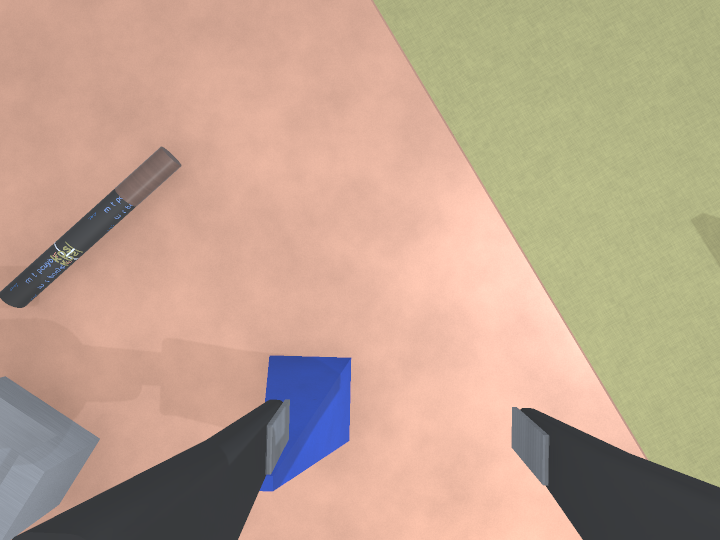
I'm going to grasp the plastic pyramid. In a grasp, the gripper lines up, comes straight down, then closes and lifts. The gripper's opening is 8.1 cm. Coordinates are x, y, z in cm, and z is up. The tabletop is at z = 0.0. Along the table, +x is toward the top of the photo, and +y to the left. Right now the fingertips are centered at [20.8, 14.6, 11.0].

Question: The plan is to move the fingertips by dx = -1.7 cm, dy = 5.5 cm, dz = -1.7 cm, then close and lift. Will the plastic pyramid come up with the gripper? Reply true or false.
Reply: true

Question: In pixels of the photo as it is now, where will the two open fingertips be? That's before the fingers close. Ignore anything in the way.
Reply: [167, 443] and [361, 450]

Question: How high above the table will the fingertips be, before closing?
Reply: 9.2 cm

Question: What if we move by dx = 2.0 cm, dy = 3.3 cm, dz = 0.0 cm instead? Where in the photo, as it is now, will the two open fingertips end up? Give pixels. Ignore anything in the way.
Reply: [202, 364] and [420, 371]

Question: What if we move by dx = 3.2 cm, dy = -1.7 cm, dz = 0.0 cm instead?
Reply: [335, 332] and [557, 338]

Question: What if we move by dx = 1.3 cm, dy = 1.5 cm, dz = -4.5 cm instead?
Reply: [278, 358] and [445, 363]

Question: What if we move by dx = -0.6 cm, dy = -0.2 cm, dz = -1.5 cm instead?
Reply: [302, 419] and [502, 426]

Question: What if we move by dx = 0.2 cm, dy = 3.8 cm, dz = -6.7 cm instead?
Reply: [246, 369] and [394, 374]

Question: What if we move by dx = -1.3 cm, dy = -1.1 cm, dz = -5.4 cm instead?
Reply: [333, 406] and [493, 411]

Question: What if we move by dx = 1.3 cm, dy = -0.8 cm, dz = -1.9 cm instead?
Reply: [318, 372] and [513, 378]
